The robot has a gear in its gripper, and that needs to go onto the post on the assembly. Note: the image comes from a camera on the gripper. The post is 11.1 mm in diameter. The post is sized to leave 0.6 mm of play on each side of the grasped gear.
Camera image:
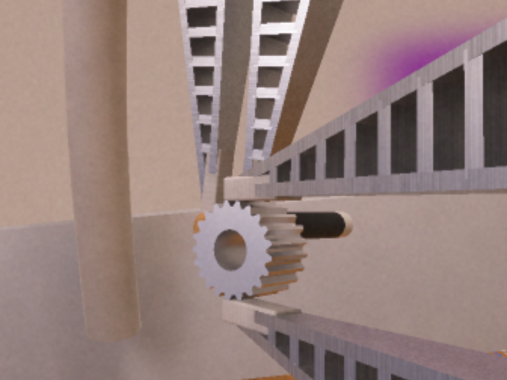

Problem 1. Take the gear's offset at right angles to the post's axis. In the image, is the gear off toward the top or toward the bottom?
Bottom

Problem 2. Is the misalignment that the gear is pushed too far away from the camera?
No

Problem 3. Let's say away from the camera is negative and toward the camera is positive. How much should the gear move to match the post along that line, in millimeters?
-28.1 mm

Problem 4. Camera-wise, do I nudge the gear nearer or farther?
farther
